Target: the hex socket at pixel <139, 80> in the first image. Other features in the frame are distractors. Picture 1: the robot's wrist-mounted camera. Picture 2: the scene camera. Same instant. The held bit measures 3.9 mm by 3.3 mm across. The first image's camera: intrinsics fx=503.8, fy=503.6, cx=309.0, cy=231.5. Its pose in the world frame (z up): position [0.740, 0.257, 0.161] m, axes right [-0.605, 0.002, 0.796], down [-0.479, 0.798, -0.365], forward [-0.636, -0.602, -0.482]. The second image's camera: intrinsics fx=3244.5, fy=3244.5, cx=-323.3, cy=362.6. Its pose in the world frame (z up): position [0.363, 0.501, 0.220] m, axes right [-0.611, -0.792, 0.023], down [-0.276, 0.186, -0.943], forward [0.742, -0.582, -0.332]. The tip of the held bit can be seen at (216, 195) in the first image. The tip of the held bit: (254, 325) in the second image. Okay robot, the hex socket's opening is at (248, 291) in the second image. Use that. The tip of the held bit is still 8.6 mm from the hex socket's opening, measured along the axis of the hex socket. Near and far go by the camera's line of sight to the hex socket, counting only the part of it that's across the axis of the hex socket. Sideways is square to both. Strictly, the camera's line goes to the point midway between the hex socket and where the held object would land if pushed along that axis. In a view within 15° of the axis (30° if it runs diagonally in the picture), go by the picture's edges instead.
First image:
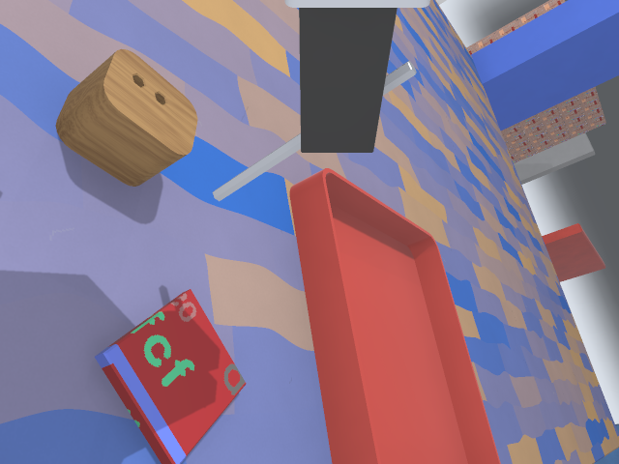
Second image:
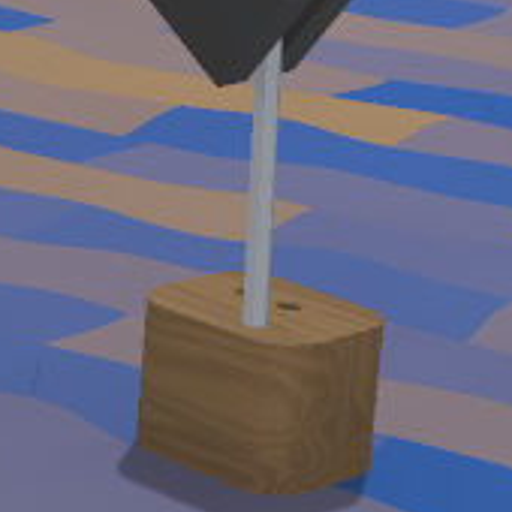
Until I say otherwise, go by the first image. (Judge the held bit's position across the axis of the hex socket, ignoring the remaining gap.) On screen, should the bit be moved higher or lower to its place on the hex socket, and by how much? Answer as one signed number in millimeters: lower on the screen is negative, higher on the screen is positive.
+41 mm
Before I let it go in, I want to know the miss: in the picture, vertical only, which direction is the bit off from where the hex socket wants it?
Down
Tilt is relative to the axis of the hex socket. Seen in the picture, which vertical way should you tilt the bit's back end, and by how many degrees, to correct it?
Down, 3°
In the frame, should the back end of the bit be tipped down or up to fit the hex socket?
down
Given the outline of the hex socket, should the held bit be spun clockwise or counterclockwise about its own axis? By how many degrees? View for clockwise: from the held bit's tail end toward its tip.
Unclear from this view: probably between 9° clockwise and 22° counterclockwise. I'd look again from closer, or from another side.
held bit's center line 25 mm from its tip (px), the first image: (277, 156)
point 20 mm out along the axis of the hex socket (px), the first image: (182, 45)
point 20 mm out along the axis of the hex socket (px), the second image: (258, 170)
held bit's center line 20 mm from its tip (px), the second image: (261, 192)
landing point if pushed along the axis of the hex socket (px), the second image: (250, 380)
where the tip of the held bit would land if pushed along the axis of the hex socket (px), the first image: (197, 207)
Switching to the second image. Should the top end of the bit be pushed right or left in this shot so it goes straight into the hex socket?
Right.
